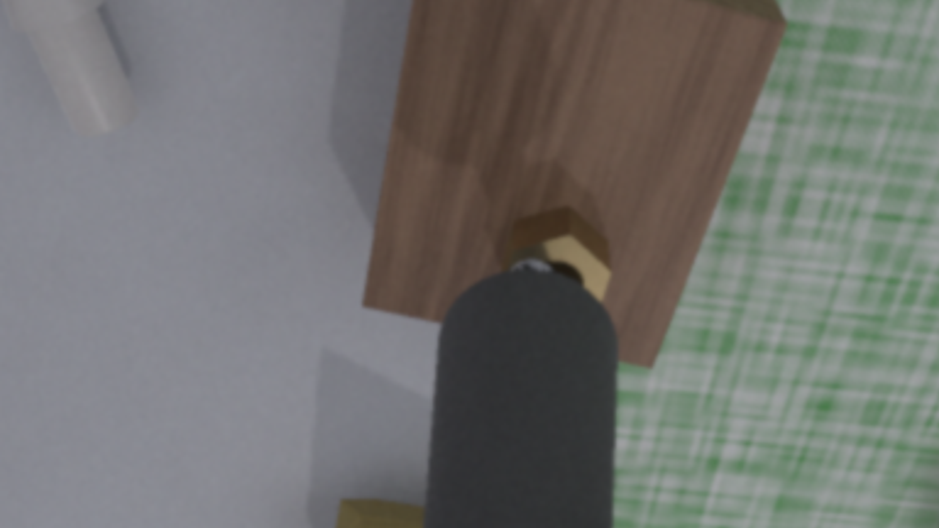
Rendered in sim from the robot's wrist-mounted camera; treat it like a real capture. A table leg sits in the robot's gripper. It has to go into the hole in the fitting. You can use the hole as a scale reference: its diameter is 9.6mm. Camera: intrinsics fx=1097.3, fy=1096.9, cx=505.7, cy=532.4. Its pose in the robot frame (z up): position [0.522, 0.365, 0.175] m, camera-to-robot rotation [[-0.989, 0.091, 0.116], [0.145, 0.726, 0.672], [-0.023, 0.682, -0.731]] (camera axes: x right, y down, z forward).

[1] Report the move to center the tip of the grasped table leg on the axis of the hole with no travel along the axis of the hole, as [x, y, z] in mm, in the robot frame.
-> [-3.5, 1.7, 0.0]
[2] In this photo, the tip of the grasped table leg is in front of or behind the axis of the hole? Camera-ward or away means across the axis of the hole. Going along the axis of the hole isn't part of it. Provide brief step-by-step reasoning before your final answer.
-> Leading end at (531, 281), hole at (554, 286)
Gap along the axis ≈ 0.6 mm
Pushed straight in, it lands at (531, 279)
Its miss has a component of 7.3 px toward the viewer
Scale that way ≈ 5.6 px/mm
Offset = 7.3 / 5.6 = 1.3 mm
Answer: In front
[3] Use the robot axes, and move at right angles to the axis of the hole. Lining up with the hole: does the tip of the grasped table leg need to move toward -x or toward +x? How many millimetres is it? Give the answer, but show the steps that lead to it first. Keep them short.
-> Move to the right ≈ 3.7 mm, along [-0.99, 0.12, 0.00]
Move away from the viewer ≈ 1.3 mm, along [0.12, 0.99, 0.00]
x: 3.7 × -0.99 + 1.3 × 0.12 = -3.5 mm
Answer: 3.5 mm -x
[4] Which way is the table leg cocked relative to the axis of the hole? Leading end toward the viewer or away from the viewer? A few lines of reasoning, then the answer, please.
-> Leading end at (531, 281)
50 mm back along its center line: (521, 469)
If it were straight, that would be at (529, 488)
The difference has a component of 18.4 px toward the viewer
At about 6.2 px/mm, that's 18.4 / 6.2 = 3.0 mm
Its rear end leans asin(3.0 / 50) = 3° that way, so its leading end points away from the viewer
Answer: Away
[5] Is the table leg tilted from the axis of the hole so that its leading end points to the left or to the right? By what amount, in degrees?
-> 1° right
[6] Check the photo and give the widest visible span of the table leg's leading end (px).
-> 49
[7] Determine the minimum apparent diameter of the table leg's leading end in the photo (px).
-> 44
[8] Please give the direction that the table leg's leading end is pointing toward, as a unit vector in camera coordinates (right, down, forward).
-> [0.04, -0.64, 0.77]
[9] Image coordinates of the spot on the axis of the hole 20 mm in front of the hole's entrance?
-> (556, 358)
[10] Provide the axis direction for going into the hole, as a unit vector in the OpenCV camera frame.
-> [0.02, -0.68, 0.73]
